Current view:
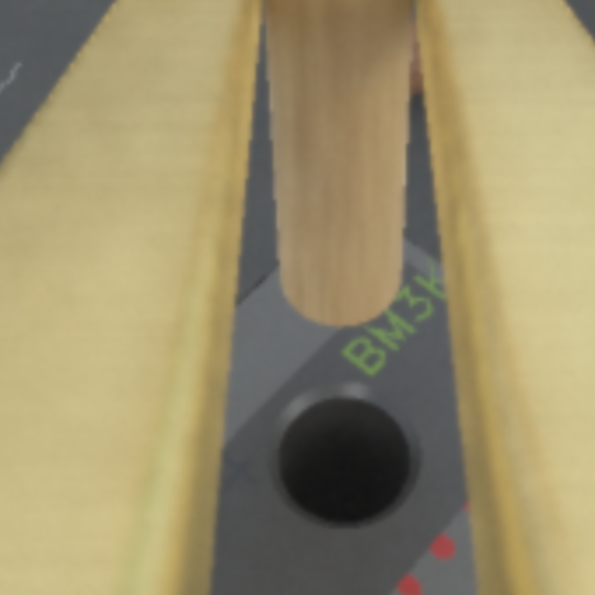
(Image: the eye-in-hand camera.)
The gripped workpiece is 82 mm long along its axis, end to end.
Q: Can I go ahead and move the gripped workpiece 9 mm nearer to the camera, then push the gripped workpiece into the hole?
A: Yes. It's already straight, so go ahead.

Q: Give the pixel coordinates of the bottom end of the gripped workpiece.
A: [340, 272]

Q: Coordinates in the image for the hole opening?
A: [344, 453]

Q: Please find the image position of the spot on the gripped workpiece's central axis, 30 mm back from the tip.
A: [338, 53]

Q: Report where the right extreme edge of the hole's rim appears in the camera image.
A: [410, 452]

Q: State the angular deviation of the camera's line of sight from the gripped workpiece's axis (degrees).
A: 33.3°

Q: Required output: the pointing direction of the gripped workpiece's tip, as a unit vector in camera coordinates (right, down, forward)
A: [0.01, 0.73, 0.69]

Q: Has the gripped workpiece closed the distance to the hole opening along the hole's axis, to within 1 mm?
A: no

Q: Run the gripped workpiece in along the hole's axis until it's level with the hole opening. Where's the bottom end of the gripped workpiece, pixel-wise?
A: [341, 361]

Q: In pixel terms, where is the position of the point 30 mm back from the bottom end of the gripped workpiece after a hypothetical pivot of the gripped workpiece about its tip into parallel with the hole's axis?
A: [338, 53]

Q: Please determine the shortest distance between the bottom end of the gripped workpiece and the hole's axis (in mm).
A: 9 mm
